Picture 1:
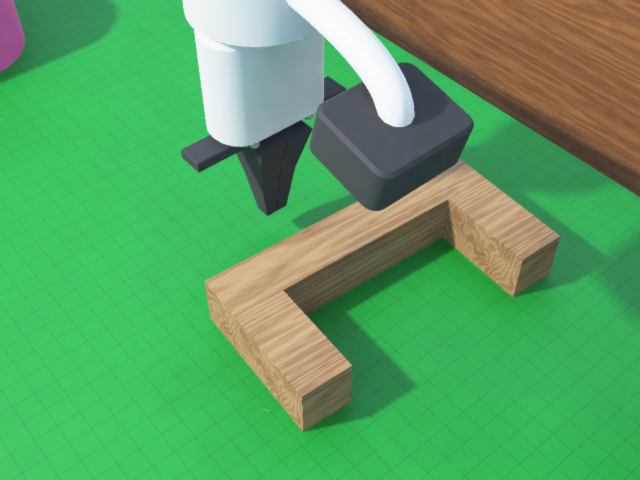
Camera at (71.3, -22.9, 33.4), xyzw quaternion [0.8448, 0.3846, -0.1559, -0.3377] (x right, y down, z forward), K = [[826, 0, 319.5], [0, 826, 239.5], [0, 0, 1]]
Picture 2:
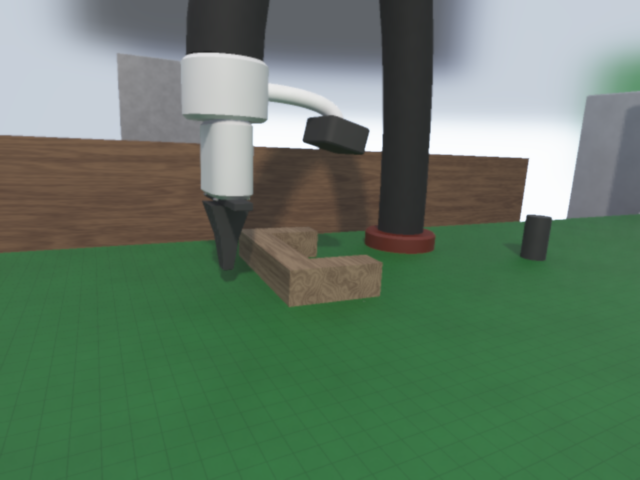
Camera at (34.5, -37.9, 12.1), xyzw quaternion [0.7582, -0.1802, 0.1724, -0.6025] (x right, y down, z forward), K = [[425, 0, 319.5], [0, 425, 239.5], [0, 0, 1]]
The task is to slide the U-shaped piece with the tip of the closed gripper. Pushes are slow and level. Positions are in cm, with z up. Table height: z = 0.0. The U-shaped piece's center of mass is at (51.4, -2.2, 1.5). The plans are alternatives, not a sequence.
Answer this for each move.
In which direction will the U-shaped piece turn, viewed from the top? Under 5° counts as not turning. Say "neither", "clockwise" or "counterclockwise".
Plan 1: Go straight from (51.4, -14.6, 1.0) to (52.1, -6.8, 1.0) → neither
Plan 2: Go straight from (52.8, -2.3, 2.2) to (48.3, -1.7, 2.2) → neither
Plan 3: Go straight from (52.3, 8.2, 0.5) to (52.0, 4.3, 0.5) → neither
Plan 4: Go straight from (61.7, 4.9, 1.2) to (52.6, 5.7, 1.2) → counterclockwise
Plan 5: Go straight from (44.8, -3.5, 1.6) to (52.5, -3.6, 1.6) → counterclockwise
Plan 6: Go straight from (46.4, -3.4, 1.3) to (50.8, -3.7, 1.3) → counterclockwise
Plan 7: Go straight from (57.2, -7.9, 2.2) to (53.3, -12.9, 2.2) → clockwise
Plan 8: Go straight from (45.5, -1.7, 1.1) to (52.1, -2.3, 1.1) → neither
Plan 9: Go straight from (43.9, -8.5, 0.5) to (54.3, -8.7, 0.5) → counterclockwise
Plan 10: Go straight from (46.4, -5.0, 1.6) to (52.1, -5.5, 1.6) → counterclockwise
